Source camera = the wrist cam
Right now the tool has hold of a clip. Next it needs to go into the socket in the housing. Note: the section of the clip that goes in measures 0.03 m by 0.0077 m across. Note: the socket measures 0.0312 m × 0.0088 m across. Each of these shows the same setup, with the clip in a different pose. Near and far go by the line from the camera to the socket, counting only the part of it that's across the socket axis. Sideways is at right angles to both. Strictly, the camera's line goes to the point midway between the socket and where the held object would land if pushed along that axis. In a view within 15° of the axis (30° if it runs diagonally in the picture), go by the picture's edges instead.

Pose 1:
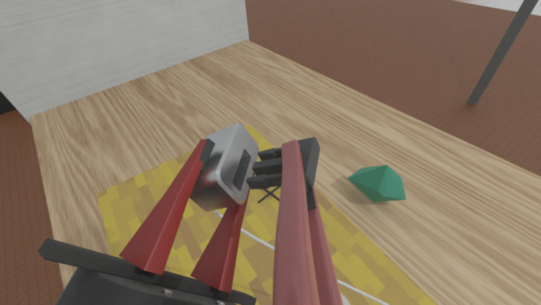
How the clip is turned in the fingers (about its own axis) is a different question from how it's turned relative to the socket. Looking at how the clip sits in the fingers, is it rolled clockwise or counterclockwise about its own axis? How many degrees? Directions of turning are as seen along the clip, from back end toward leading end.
0°
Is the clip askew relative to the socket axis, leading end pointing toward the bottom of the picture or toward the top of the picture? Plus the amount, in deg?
Up, 7°
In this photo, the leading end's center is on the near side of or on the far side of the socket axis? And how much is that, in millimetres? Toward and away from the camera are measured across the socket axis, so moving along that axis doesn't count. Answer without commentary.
Far side, 1.0 mm
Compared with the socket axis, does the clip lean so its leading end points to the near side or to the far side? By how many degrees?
0°
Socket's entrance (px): (242, 168)
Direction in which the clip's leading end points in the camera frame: [-0.88, 0.16, 0.45]
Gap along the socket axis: 8.5 mm

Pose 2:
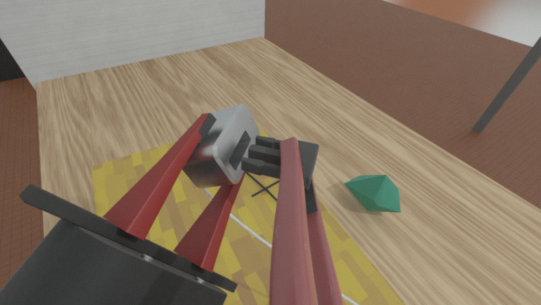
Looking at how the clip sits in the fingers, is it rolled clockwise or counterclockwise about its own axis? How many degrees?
Clockwise, 7°
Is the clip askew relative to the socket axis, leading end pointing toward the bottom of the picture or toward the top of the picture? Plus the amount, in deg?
Up, 23°
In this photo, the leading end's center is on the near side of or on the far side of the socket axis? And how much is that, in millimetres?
Near side, 3.7 mm
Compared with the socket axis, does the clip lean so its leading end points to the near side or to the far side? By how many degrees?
Near side, 14°
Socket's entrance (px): (240, 149)
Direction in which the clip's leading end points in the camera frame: [-0.96, -0.21, 0.20]
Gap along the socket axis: 8.3 mm

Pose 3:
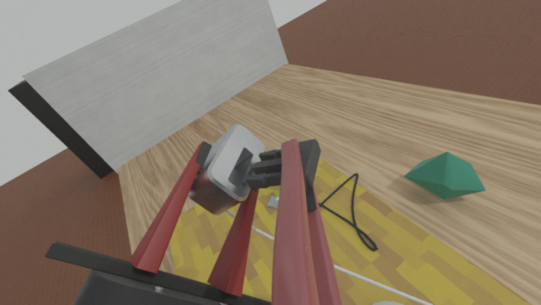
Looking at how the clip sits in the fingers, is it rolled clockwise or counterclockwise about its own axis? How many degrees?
Clockwise, 5°
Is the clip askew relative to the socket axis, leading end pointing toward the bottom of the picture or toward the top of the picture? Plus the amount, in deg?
Up, 21°
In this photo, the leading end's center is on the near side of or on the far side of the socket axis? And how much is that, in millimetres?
Far side, 3.8 mm
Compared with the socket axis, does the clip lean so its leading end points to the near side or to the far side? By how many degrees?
Near side, 9°
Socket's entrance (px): (241, 166)
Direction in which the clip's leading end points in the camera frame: [-0.88, 0.16, 0.45]
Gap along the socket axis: 4.5 mm

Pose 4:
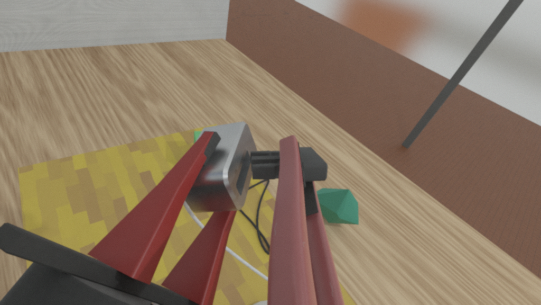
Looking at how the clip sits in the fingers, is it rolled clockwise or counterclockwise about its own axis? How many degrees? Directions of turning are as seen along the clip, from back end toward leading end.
Clockwise, 16°
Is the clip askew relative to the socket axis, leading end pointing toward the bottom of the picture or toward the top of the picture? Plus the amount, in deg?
Up, 4°
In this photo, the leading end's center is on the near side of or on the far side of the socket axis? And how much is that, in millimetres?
Near side, 3.3 mm
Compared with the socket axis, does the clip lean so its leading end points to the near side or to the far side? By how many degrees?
Near side, 22°
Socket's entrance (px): (244, 171)
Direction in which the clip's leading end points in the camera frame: [-0.99, 0.03, -0.11]
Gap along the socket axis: 6.1 mm
